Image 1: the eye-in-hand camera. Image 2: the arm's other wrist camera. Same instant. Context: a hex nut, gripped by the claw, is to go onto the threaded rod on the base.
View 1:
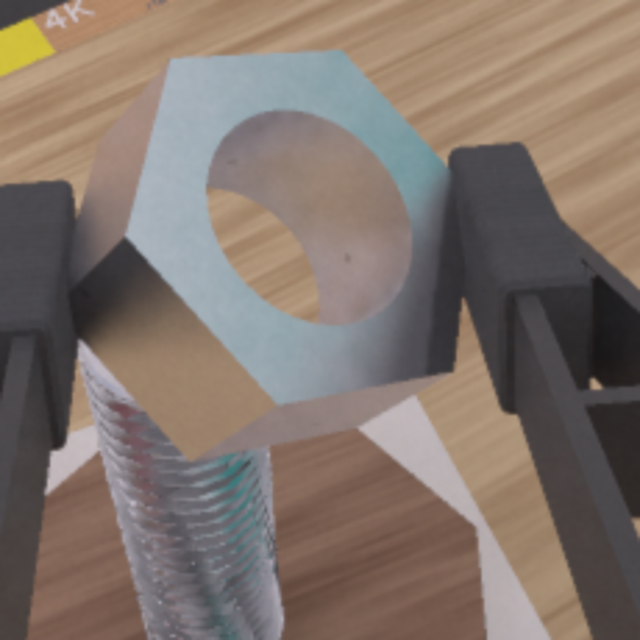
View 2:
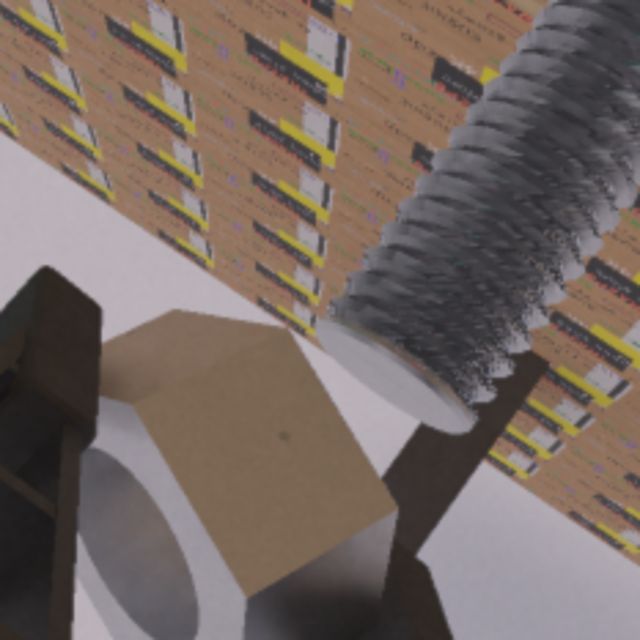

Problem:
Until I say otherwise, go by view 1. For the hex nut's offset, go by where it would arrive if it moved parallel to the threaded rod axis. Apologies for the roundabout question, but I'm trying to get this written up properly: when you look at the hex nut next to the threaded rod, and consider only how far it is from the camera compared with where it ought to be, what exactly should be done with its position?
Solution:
Move it farther from the camera
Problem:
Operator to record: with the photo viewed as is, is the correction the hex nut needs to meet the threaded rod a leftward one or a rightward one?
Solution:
Leftward
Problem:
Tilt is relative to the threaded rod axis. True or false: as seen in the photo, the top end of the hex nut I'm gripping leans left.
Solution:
False
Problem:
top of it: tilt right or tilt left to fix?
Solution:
left
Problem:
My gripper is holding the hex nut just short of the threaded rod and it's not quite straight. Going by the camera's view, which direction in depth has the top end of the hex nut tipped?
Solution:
Toward the camera
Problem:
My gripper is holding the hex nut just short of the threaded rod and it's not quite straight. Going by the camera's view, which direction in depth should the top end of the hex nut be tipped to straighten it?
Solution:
Away from the camera
